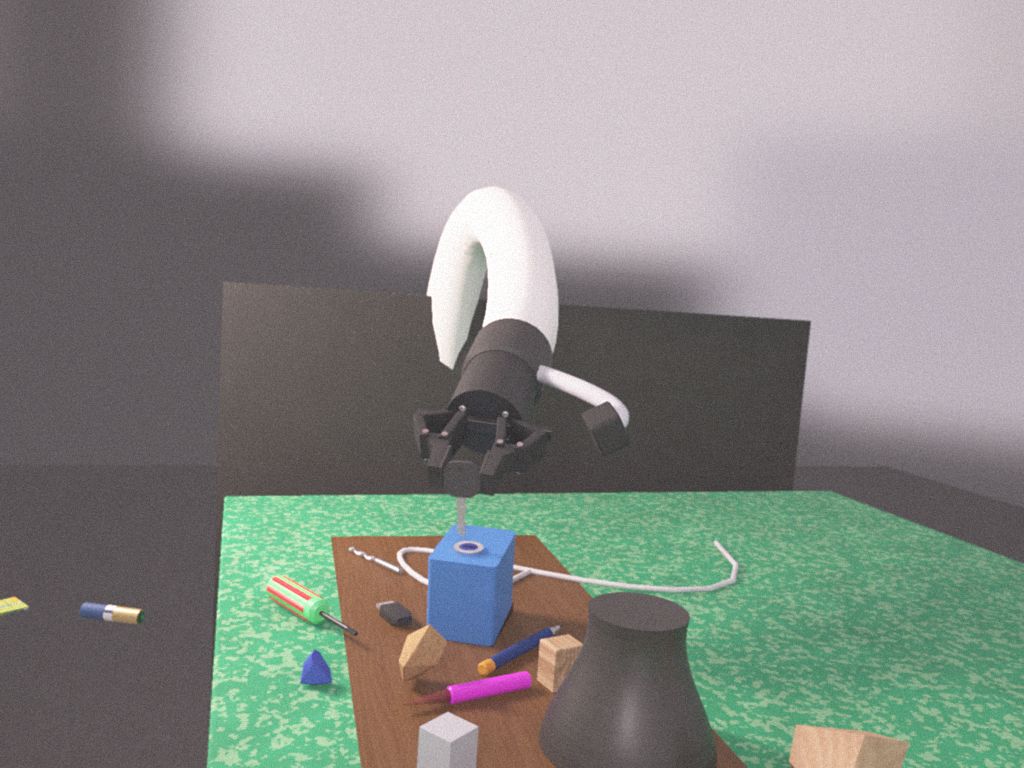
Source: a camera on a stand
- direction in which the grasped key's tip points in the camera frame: [0.00, 0.97, 0.24]

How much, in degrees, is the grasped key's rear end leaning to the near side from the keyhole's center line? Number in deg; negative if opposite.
+1.1

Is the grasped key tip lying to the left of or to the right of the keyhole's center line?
left

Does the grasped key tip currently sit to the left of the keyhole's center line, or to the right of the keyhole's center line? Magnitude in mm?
4.4 mm left
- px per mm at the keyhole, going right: 1.4
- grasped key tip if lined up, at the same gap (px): (469, 536)
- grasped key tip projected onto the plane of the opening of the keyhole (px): (462, 545)

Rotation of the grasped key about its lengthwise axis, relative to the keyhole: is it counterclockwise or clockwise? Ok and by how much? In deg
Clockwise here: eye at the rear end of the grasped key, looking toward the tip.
Can't tell exactly from this view: somewhere between 30.0° clockwise and 12.0° counterclockwise. I'd look again from closer, or from another side.
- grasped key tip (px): (463, 535)
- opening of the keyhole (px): (468, 546)
